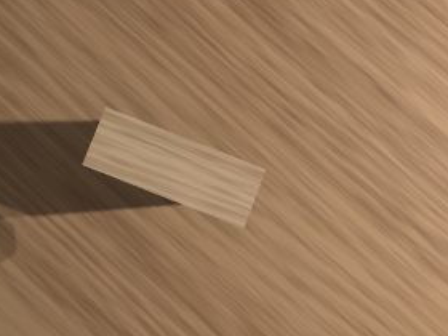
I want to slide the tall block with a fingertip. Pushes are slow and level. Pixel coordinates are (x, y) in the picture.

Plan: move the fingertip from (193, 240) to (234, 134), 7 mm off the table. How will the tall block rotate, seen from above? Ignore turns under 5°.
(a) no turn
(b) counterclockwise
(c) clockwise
b

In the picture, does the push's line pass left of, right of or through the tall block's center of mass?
Right of it

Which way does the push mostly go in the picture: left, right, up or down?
up
